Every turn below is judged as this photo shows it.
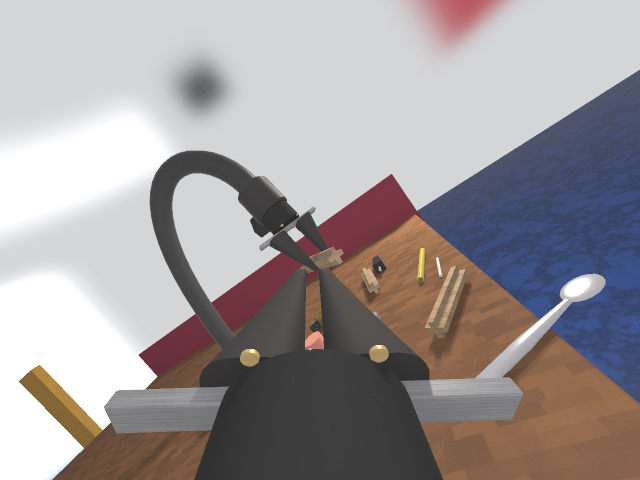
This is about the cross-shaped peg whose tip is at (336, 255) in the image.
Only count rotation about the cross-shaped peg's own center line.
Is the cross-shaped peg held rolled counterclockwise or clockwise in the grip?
Clockwise
